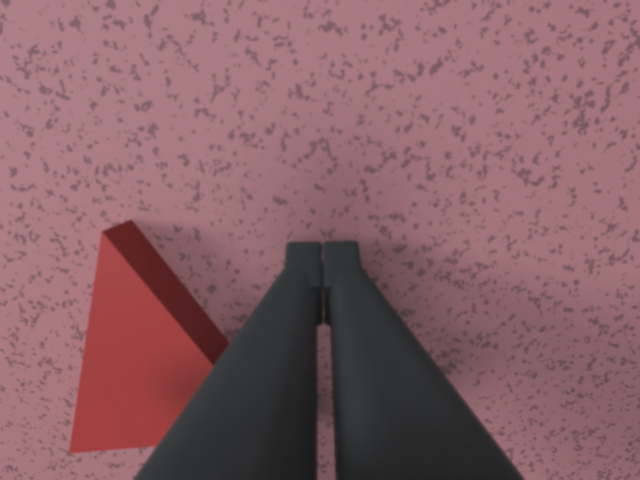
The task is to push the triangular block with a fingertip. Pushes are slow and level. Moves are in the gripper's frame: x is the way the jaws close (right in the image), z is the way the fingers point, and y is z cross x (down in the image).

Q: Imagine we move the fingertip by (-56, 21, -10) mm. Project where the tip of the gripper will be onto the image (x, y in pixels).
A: (158, 330)

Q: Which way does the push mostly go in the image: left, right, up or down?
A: left

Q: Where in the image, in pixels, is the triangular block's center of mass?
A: (160, 368)

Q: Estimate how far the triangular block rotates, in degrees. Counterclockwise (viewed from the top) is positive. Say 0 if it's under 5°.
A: 16
